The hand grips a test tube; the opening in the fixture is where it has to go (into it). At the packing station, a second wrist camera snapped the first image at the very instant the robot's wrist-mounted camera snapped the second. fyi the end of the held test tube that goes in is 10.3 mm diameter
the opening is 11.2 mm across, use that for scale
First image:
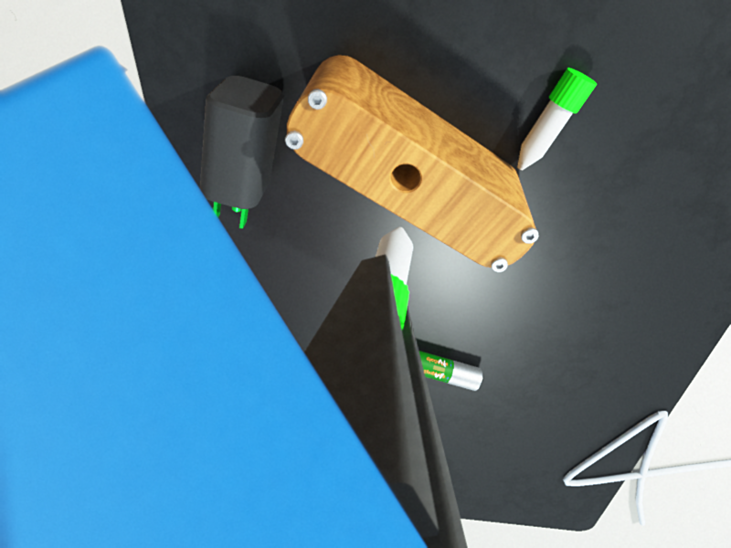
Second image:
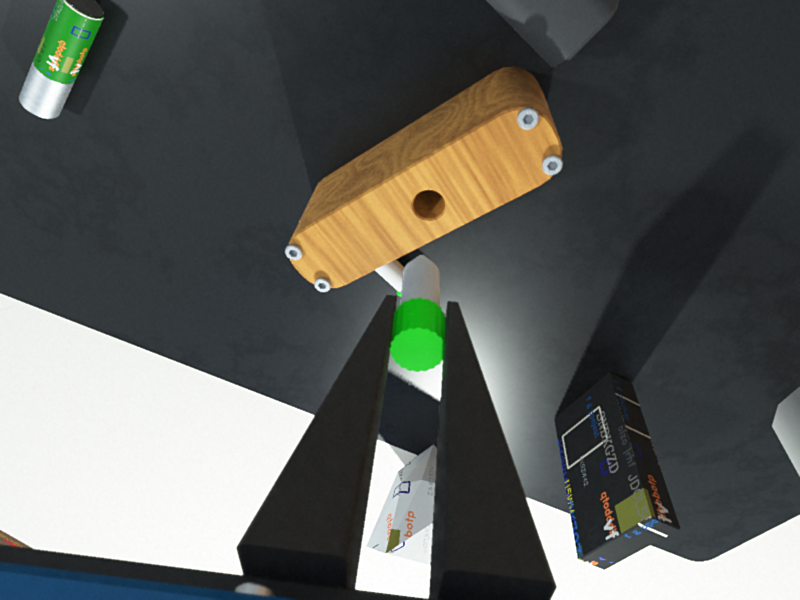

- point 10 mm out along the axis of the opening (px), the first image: (404, 191)
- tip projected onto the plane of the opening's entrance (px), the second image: (428, 202)
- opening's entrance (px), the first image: (405, 178)
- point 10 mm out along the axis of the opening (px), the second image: (427, 219)
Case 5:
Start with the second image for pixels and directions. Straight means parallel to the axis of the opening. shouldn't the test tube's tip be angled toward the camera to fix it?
yes
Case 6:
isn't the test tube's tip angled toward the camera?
no
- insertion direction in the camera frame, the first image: [0.09, -0.61, 0.79]
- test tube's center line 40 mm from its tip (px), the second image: (418, 342)
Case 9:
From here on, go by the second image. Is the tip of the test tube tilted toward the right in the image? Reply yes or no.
no
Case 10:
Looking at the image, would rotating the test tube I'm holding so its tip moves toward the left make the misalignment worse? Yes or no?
Yes
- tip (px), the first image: (399, 230)
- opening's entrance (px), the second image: (428, 205)
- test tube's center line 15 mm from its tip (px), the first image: (393, 257)
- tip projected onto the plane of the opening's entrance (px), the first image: (403, 179)
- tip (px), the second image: (421, 258)
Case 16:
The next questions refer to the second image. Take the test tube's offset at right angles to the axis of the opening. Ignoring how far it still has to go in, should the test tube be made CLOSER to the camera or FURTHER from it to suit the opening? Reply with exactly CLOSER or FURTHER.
FURTHER
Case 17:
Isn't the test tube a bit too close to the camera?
Yes
